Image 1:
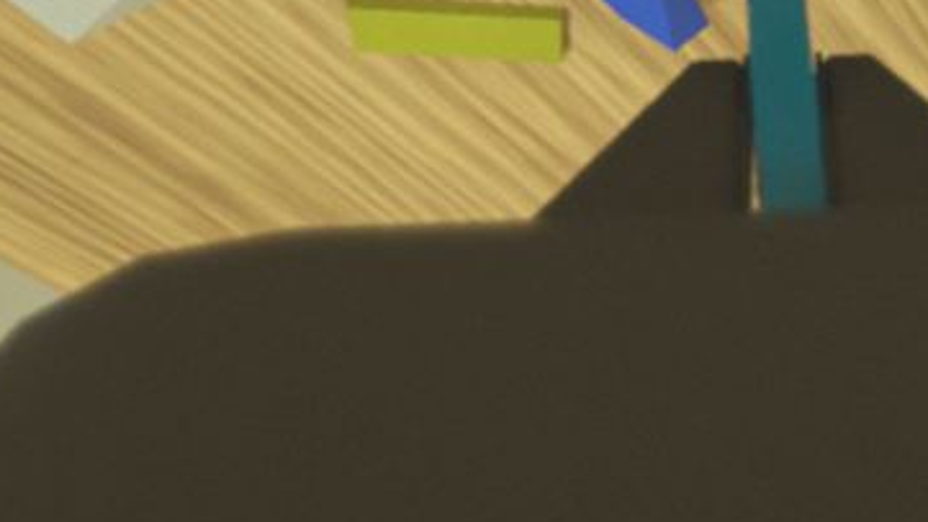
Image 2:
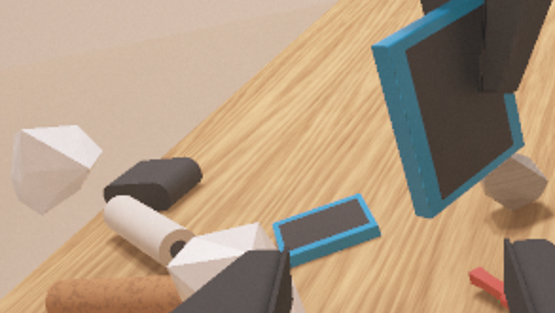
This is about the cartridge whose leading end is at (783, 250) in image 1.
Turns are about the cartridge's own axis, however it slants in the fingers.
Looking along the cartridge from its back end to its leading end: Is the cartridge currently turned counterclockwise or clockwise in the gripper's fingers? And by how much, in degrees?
2° counterclockwise

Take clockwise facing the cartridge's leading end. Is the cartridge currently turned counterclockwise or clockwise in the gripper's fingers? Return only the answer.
Clockwise

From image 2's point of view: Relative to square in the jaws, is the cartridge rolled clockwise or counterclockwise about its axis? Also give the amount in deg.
2° clockwise

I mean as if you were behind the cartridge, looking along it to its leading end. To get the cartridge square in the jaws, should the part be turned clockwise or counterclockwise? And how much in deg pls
2° clockwise
